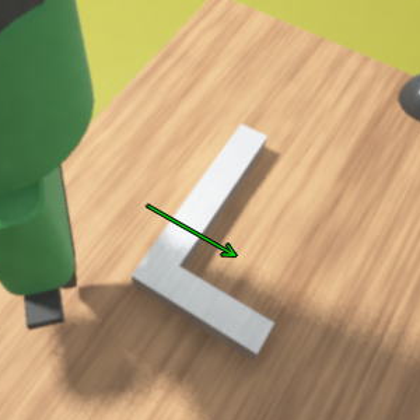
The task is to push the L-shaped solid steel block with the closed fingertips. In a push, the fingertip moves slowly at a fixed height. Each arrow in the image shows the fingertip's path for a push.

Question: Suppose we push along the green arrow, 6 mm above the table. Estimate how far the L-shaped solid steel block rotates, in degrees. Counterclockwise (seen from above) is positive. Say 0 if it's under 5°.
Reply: 0
